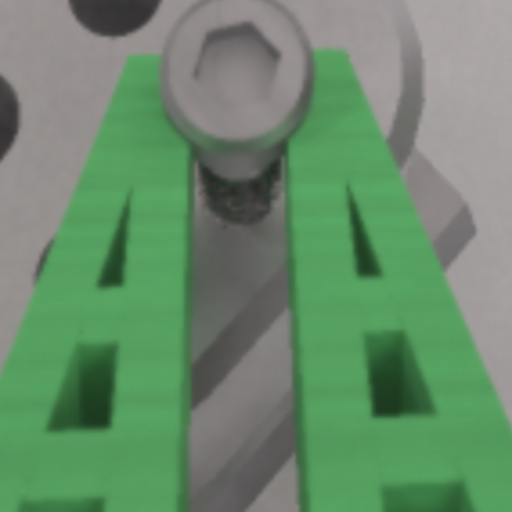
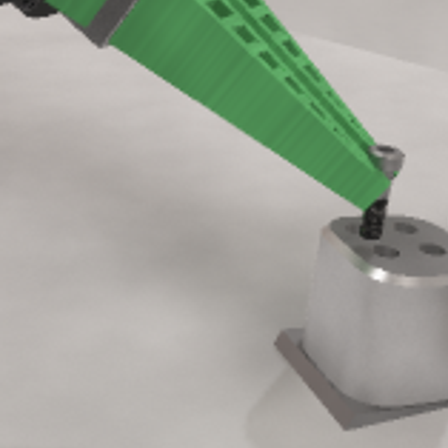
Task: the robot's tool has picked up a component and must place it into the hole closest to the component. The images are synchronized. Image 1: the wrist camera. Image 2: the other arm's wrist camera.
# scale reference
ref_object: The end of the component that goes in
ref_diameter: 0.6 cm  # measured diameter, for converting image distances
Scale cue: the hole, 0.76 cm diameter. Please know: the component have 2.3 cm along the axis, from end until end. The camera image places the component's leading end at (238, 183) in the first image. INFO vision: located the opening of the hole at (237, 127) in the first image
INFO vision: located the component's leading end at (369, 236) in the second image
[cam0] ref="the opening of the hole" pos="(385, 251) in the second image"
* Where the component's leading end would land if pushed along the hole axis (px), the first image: (239, 194)
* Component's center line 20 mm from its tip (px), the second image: (384, 162)
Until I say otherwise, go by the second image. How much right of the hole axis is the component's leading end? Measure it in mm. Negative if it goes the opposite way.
-4.4
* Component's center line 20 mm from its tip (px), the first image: (237, 84)
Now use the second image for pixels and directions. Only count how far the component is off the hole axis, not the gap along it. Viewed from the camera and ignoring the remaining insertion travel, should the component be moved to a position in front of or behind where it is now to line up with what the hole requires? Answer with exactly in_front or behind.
in_front
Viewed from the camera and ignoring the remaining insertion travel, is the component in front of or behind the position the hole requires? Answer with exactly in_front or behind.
behind
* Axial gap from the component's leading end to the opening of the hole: 2.8 mm
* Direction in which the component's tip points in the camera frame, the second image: [-0.15, 0.93, 0.33]
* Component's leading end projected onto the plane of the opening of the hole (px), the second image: (367, 247)
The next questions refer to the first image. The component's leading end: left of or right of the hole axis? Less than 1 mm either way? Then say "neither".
neither
